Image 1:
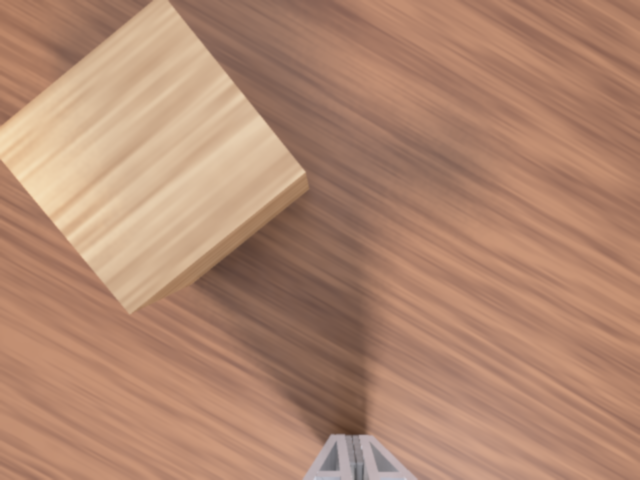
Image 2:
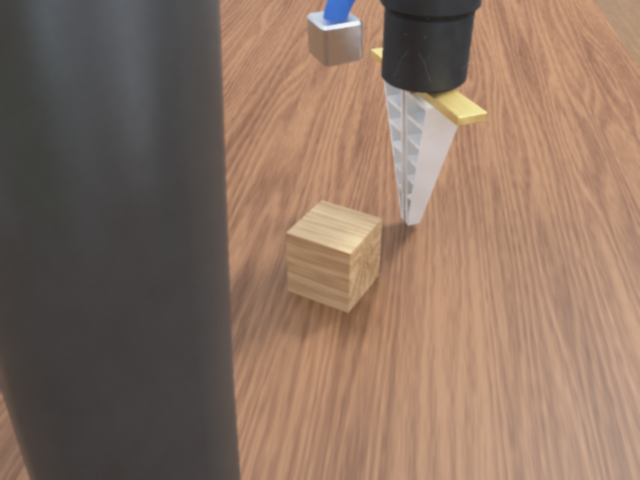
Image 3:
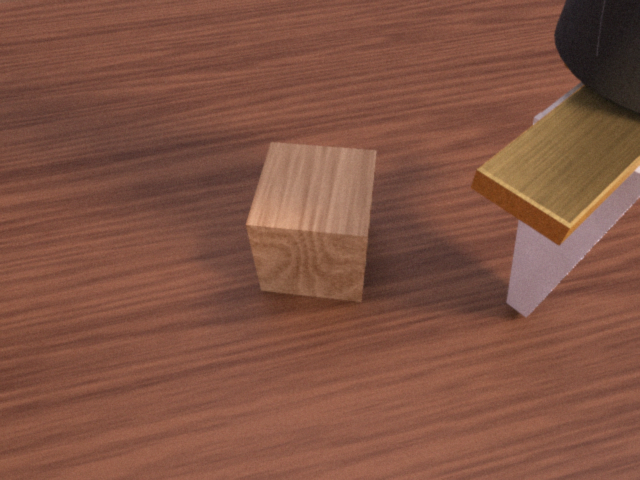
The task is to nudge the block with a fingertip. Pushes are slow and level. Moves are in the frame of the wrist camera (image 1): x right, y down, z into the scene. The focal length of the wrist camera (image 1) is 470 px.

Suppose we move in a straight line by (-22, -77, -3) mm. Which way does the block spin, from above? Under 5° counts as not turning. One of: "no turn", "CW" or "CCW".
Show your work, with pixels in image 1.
The push goes from (351, 450) to (273, 182).
In image 1, it goes mostly up.
The center of mass is at (179, 169). Projected to the push's height, it's at (199, 176).
The push's line passes right of the center of mass.
Pushing up, right of the center of mass, turns it counterclockwise.
Answer: CCW
